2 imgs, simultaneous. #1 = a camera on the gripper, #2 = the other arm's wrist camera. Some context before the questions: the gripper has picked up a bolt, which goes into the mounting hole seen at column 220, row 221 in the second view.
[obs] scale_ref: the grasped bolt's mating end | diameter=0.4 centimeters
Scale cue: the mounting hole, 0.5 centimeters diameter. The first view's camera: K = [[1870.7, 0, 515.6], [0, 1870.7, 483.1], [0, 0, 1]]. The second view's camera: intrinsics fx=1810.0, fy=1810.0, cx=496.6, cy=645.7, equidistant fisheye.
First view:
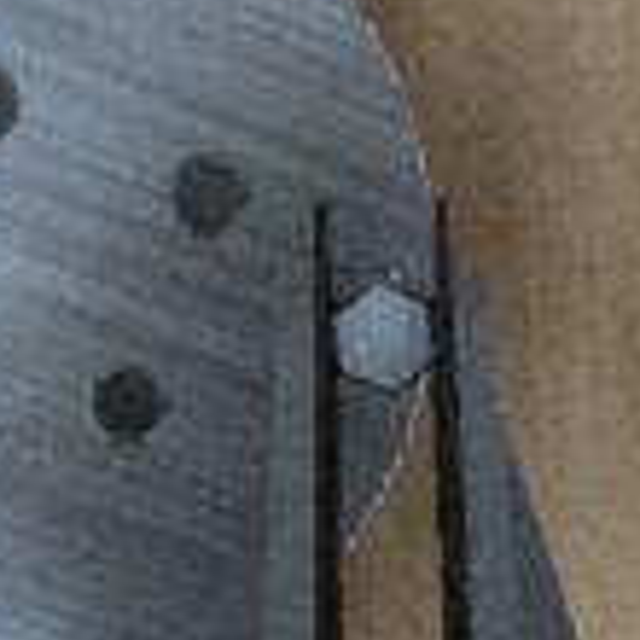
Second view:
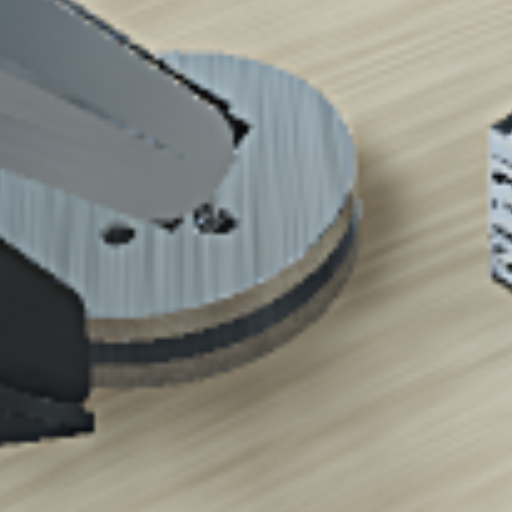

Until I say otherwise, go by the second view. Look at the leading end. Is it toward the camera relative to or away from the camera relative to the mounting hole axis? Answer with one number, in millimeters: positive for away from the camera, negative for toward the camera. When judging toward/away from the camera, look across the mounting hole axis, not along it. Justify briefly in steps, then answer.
Leading end at (208, 226), mounting hole at (220, 221)
Gap along the axis ≈ 10.5 mm
Pushed straight in, it lands at (215, 276)
Its miss has a component of 53.5 px toward the camera
Scale that way ≈ 4.09 px/mm
Offset = 53.5 / 4.09 = 13.1 mm
So: -13.1
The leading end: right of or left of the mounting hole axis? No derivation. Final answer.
left
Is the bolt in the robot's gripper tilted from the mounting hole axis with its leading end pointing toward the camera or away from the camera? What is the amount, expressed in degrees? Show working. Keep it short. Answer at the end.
If it were straight, the bolt would be seen about 50° from end-on
It's seen about 53° from end-on
Its back end leans 53 - 50 = 3° away from the camera, so its leading end points toward the camera
So: toward, 3°
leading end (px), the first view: (383, 295)
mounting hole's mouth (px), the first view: (208, 196)
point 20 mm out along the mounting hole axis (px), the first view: (203, 220)
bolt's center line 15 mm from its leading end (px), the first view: (384, 329)
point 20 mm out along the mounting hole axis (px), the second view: (207, 124)
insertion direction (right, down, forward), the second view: [0.00, 0.58, 0.81]
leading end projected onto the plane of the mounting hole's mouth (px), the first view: (372, 277)
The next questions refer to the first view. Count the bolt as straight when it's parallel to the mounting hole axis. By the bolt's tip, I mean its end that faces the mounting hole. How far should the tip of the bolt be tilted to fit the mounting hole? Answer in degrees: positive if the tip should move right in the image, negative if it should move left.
-4°
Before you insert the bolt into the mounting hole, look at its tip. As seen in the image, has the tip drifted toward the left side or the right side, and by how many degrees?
The right side, 4 degrees
